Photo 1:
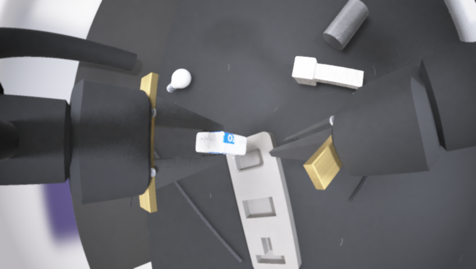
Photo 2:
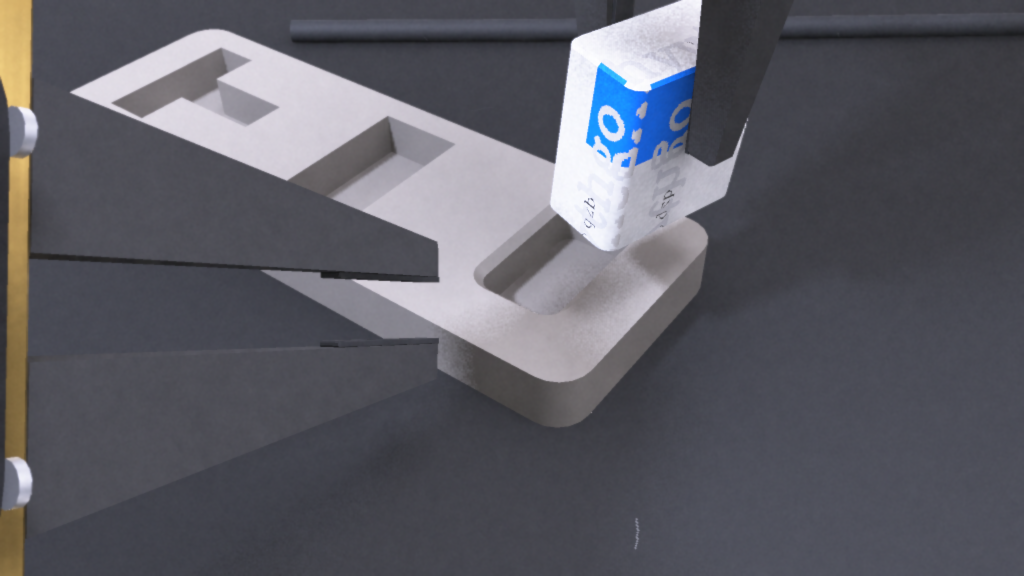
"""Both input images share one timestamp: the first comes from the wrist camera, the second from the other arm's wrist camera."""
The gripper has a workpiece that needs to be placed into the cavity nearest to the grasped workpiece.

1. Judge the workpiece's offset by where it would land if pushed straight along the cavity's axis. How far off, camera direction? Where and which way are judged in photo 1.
4.1 mm too far from the camera.

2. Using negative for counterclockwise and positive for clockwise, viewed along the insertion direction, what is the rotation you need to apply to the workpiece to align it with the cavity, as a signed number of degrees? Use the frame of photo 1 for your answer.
-16°

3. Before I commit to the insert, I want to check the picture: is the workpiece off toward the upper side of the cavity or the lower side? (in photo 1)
It's off toward the upper side in the picture.

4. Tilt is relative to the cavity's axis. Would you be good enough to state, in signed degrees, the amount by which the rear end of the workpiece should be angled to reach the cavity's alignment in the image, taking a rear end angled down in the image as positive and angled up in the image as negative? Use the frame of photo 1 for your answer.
+5°
